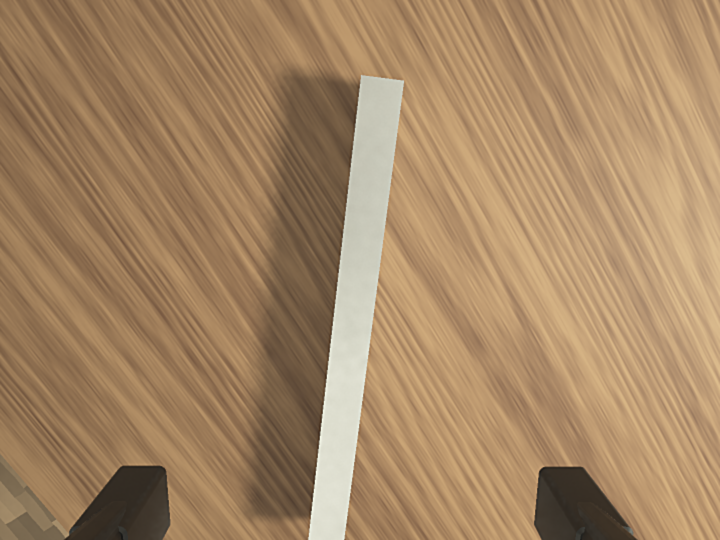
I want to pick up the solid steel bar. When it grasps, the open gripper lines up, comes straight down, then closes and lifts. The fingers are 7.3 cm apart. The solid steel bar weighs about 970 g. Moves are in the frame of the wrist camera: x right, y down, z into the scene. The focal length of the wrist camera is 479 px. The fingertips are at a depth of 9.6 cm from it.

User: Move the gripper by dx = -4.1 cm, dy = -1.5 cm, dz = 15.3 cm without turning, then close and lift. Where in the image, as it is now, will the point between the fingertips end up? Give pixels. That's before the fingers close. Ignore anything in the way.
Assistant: [278, 328]

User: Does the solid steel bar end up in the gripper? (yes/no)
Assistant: no
